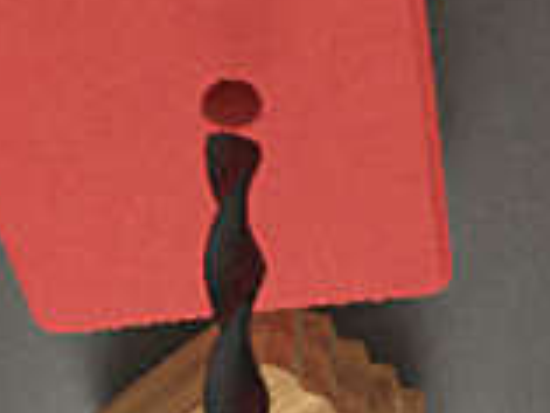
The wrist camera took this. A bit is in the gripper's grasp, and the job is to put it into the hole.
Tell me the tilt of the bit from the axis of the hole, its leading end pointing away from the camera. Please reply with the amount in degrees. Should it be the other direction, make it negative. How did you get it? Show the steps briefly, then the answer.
Leading end at [233, 142]
20 mm back along its center line: [235, 308]
If it were straight, that would be at [220, 277]
The difference has a component of 32.4 px further from the camera
At about 8.85 px/mm, that's 32.4 / 8.85 = 3.7 mm
Its back end leans asin(3.7 / 20) = 11° that way, so its leading end points nearer to the camera
Answer: -11

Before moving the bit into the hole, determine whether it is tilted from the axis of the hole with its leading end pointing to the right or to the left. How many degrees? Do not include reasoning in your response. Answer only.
Left, 5°

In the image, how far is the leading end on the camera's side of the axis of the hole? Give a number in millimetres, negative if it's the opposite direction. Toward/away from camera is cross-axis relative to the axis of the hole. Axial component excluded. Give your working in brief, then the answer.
Leading end at [233, 142], hole at [232, 104]
Gap along the axis ≈ 5.0 mm
Pushed straight in, it lands at [236, 114]
Its miss has a component of 9.0 px further from the camera
Scale that way ≈ 8.43 px/mm
Offset = 9.0 / 8.43 = 1.1 mm
Answer: -1.1

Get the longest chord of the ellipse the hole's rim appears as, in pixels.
60 px

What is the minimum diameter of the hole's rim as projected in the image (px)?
49 px

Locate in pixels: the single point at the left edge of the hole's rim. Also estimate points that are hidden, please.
[202, 102]

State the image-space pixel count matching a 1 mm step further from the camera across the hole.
8.5
